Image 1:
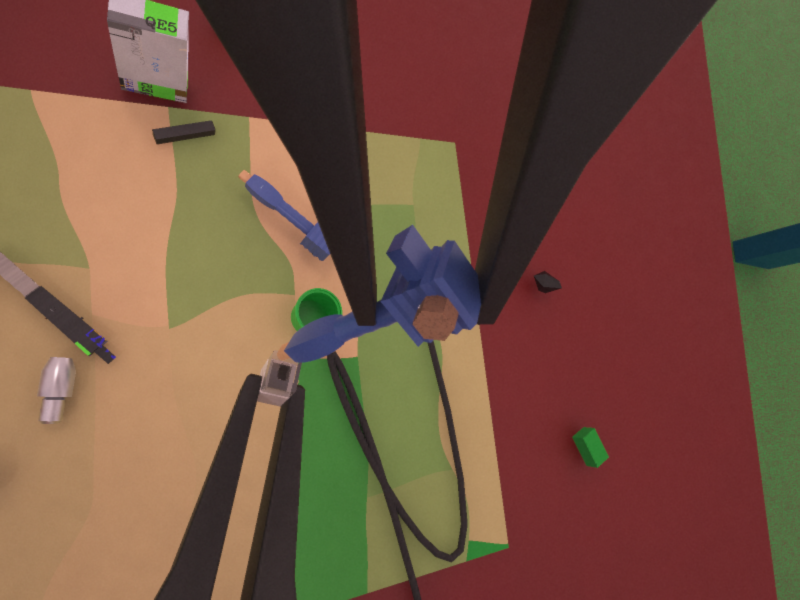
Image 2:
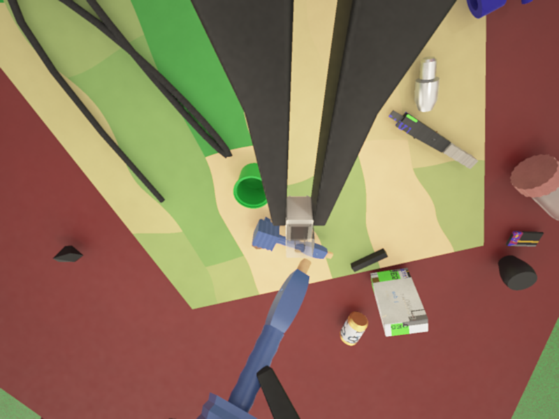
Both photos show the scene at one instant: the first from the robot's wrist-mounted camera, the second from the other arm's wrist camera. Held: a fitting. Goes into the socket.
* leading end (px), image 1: [282, 352]
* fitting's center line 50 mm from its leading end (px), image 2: [247, 386]
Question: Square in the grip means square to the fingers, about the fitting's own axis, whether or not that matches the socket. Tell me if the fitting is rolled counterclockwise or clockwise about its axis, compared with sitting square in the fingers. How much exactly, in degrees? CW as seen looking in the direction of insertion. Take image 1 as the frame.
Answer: clockwise, 26°
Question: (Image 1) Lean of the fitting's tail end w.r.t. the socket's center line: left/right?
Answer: right
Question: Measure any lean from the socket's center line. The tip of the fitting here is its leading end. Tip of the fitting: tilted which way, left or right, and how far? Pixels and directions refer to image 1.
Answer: 26° to the left
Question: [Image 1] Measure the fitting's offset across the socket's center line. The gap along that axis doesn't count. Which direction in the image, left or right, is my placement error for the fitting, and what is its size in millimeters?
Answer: Left, 1.9 mm
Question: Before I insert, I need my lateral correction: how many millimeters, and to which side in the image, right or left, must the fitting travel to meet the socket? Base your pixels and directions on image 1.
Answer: 1.9 mm, right
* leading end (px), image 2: [305, 262]
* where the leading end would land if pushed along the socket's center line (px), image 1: [281, 355]
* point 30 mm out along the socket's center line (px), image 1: [307, 343]
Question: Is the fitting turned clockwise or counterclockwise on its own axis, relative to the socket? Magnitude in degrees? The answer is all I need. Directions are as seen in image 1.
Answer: clockwise, 20°
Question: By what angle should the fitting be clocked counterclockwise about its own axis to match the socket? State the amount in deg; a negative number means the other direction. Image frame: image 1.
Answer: 20
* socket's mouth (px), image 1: [284, 371]
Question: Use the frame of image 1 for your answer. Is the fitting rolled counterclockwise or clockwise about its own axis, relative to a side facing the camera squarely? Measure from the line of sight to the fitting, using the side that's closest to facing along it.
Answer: counterclockwise
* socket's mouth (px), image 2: [300, 248]
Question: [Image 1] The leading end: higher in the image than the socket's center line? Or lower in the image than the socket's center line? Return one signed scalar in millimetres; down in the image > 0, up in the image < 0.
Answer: -5.8
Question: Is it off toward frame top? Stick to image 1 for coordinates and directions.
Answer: Yes
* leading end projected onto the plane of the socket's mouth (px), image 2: [305, 256]
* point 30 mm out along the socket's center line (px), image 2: [303, 322]
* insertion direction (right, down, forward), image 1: [-0.43, 0.41, 0.81]
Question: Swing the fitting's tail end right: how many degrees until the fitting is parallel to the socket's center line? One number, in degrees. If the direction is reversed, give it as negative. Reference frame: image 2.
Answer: 26
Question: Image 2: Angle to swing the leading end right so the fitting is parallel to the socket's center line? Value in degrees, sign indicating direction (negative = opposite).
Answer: -26
